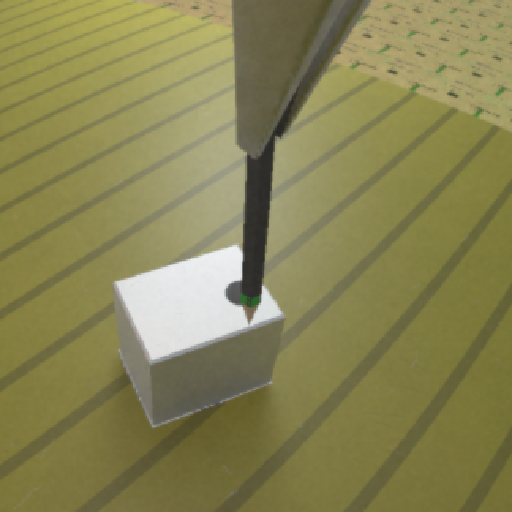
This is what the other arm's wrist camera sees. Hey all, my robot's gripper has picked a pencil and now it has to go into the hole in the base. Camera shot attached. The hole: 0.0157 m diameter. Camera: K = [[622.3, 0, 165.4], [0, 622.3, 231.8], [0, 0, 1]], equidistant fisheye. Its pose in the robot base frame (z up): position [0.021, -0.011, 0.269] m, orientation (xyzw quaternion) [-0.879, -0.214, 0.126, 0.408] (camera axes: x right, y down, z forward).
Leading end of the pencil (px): (248, 323)
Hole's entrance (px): (241, 293)
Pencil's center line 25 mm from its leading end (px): (251, 291)
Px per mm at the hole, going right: 2.1
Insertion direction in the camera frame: [0.01, 0.71, 0.71]
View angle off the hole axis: 40°
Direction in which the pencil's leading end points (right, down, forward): [0.07, 0.62, 0.78]
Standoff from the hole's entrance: 13.1 mm
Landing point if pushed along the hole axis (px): (246, 341)
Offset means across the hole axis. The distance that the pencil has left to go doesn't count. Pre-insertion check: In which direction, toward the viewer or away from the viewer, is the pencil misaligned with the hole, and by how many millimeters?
Toward the viewer, 27.1 mm
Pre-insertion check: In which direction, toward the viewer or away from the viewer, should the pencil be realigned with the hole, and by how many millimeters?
Away from the viewer, 27.1 mm
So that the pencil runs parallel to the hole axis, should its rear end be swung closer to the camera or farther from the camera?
Farther
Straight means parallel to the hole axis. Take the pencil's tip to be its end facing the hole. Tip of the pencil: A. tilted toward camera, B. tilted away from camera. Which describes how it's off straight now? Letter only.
B
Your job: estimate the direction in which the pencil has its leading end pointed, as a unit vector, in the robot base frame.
[-0.08, 0.20, -0.98]
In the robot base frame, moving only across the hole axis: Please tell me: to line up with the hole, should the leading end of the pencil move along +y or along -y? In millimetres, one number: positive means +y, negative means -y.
24.2
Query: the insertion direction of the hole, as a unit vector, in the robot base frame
[-0.08, 0.07, -0.99]
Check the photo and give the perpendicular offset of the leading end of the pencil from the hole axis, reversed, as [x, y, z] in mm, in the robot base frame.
[-13.0, 24.2, 2.6]
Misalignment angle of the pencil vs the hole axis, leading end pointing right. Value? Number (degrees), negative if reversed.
2
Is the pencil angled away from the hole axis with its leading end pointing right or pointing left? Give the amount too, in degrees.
2° right
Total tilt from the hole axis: 8°
